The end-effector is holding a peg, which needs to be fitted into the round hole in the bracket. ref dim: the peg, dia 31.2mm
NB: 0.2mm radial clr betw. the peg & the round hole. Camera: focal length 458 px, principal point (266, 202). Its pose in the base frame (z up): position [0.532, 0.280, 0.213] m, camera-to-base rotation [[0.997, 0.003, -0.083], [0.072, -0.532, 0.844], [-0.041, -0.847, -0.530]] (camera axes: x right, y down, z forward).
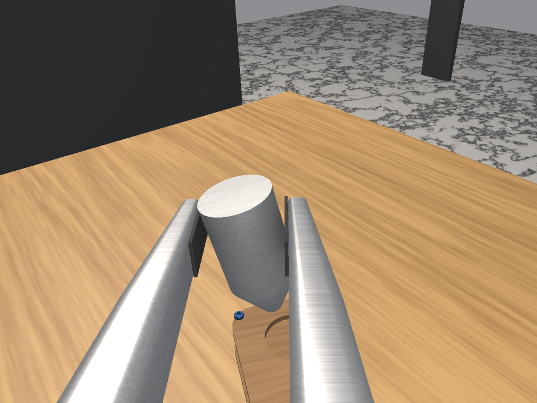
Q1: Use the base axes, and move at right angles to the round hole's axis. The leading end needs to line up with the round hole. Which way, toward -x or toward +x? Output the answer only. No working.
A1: +x
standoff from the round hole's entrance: 38.1 mm
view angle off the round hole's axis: 41.6°
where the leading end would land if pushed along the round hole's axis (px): (275, 359)

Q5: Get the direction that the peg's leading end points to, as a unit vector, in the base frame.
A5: [0.22, 0.00, -0.98]
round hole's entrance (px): (293, 336)

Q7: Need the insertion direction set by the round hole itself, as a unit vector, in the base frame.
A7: [0.00, 0.00, -1.00]

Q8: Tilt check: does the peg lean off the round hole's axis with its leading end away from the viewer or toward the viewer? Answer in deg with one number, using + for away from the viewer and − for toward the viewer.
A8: -0.8
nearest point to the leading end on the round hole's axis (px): (293, 282)

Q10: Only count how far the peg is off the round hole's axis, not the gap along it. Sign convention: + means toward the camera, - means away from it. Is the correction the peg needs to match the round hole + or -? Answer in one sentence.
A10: The correction is -.

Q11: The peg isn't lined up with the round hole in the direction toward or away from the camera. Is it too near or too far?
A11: Too near

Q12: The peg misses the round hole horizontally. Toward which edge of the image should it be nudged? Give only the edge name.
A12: right
